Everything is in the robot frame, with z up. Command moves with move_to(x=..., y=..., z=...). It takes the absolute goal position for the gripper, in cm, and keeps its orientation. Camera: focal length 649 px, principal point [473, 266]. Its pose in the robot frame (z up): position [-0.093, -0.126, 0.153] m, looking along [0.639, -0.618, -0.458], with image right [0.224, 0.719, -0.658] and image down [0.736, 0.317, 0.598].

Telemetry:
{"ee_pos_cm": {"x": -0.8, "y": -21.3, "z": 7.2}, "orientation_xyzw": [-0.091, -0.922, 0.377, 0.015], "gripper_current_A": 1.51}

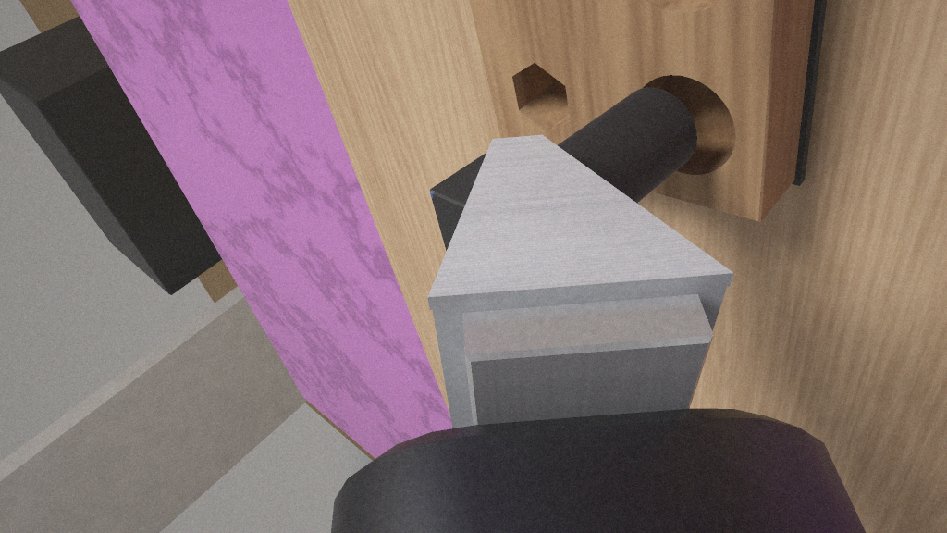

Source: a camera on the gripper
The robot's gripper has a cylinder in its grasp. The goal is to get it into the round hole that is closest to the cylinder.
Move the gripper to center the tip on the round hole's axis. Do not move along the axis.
move_to(x=-0.7, y=-20.9, z=7.2)
